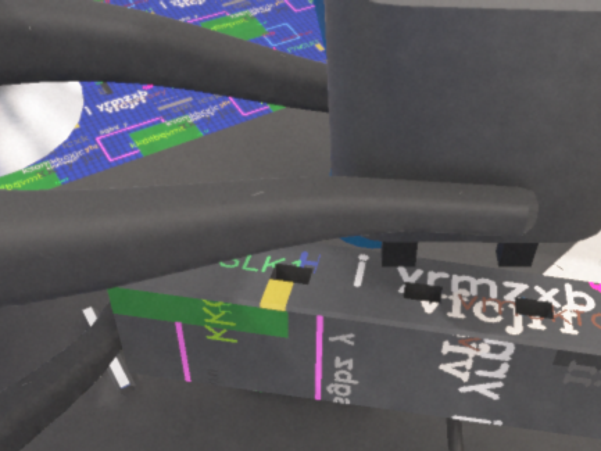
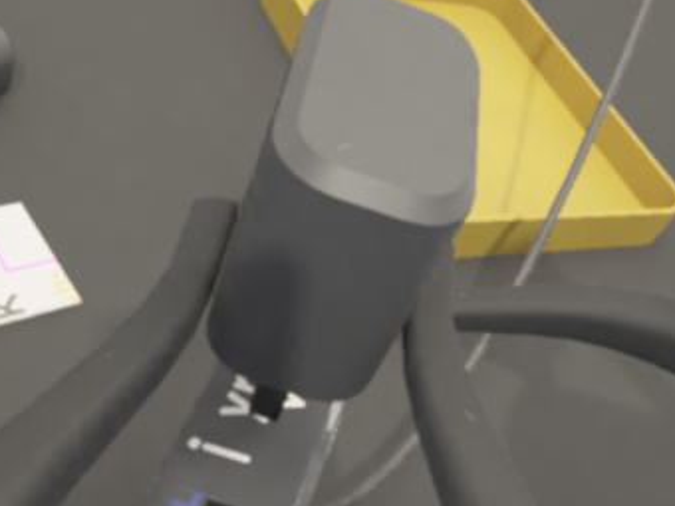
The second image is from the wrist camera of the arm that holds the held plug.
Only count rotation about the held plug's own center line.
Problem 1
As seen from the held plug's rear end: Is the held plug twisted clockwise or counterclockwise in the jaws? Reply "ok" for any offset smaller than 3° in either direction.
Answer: ok
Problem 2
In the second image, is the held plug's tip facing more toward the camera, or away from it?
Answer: away
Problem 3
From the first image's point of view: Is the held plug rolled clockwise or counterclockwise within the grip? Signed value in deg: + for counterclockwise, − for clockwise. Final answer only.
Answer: 0
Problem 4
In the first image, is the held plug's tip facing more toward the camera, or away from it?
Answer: away
